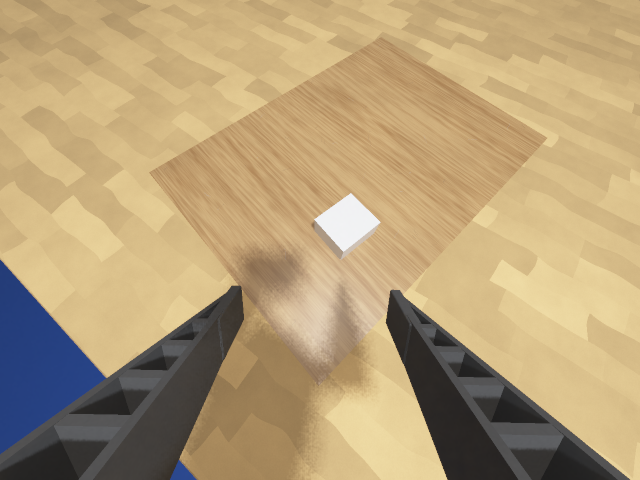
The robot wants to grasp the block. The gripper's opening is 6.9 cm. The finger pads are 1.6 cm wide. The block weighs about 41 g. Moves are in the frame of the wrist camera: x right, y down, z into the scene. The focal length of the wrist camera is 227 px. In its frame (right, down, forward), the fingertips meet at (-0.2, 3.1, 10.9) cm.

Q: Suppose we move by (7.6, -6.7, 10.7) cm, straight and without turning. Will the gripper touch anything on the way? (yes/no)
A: yes

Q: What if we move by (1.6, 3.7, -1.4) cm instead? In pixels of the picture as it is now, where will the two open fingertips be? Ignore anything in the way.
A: (270, 400) and (435, 403)

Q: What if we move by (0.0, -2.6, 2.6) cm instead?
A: (258, 246) and (374, 249)

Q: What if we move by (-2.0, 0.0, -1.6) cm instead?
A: (180, 313) and (350, 317)

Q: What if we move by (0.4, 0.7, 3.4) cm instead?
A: (267, 299) and (377, 302)
